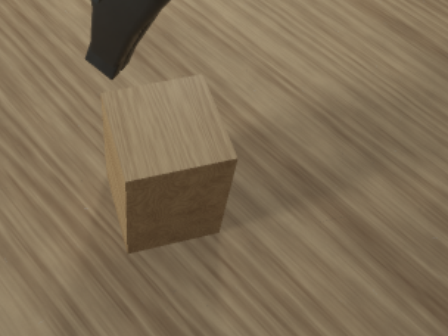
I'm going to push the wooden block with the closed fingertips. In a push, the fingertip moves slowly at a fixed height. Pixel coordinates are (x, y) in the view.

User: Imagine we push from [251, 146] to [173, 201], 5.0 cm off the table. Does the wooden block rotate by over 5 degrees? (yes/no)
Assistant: yes

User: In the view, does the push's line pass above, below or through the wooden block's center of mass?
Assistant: Below it

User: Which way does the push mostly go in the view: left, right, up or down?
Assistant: left
